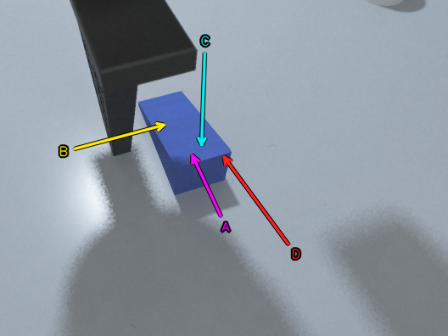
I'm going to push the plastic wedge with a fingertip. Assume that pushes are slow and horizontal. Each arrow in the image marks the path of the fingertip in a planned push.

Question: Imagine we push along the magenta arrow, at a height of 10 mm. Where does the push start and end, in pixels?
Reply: From (220, 216) to (192, 155)

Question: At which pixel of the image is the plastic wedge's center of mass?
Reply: (184, 141)

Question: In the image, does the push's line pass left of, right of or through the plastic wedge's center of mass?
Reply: Through it

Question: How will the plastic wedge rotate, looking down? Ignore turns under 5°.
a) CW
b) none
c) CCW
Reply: b
